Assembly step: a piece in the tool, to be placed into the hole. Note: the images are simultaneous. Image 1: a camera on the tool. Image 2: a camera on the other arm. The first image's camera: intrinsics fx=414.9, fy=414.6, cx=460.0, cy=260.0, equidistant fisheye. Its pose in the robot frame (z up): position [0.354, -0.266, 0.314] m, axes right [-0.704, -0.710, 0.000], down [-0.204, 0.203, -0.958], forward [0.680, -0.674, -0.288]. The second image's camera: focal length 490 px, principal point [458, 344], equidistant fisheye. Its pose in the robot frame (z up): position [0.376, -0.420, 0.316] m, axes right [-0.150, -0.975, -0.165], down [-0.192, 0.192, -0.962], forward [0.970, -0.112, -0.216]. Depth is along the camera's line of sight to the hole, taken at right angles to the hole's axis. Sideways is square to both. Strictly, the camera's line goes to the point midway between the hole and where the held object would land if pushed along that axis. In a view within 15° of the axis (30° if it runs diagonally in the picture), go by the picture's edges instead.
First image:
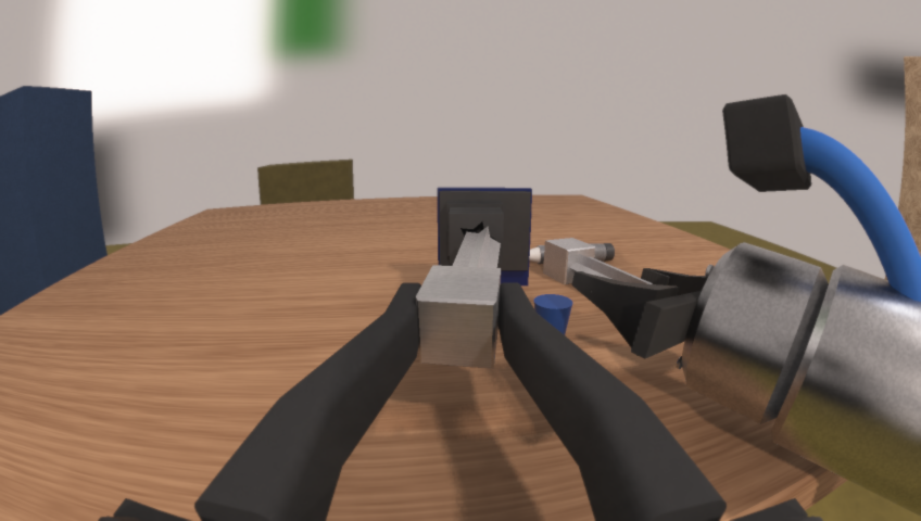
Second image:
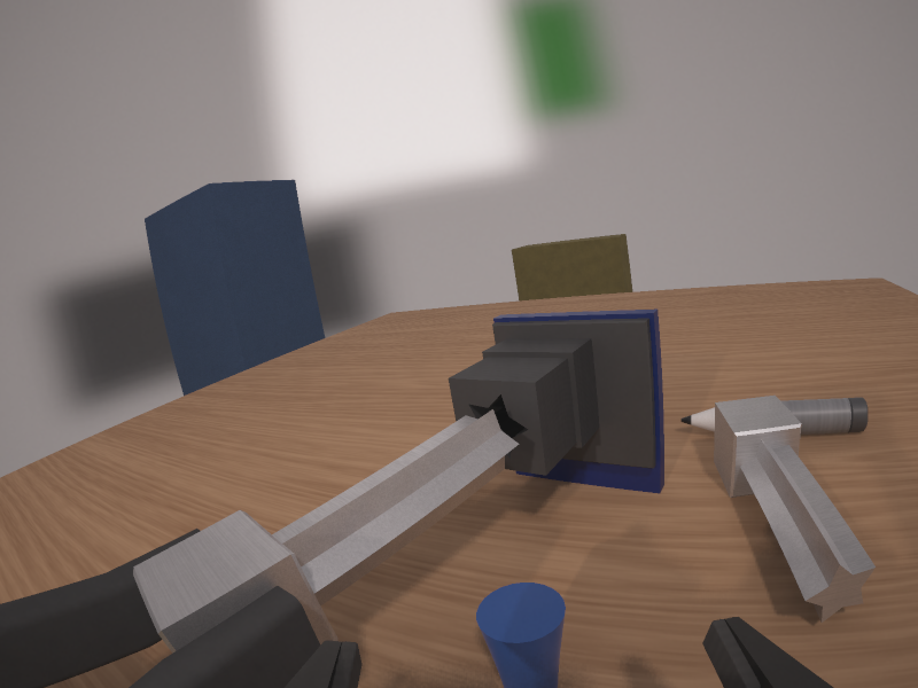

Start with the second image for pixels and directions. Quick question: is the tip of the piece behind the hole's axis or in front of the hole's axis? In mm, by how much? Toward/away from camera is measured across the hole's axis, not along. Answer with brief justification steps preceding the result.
The second image: tip at [490, 437], hole at [496, 426]
The first image: tip at [481, 242], hole at [476, 239]
Let g be the gap along the axis, d the offset away from the second image's camera, and s the offset downward in the second image
s ≈ 1.9 mm
In the second image it looks 3.5 mm out along the axis: 0.66 g + 0.75 d - 0.01 s = 3.5
In the first image it looks 2.9 mm across the axis (right is positive): -0.89 d + 0.46 s = 2.9
Solving: g = 7.9 mm, d = -2.3 mm
So: In front, 2.3 mm

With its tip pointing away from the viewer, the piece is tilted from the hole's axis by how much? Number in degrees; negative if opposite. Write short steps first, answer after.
If it were straight, the piece would be seen about 42° from end-on
It's seen about 51° from end-on
Its tail end leans 51 - 42 = 9° away from the viewer, so its tip points toward the viewer
So: -9
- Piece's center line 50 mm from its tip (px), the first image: [472, 275]
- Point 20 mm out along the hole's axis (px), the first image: [477, 247]
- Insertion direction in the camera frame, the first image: [0.00, -0.29, 0.96]
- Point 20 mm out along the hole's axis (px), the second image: [460, 453]
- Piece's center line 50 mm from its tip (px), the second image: [364, 526]
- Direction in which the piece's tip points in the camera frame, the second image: [0.67, -0.33, 0.66]
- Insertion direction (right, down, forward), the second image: [0.58, -0.27, 0.77]
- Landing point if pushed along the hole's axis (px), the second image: [504, 427]
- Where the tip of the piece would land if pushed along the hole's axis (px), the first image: [481, 239]

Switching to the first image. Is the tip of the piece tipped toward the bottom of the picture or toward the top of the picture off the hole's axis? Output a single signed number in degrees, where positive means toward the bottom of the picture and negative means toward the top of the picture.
-4

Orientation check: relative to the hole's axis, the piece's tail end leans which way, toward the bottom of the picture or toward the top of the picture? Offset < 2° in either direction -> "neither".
Down

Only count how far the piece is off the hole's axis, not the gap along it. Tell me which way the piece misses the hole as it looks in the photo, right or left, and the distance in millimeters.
Right, 2.9 millimeters
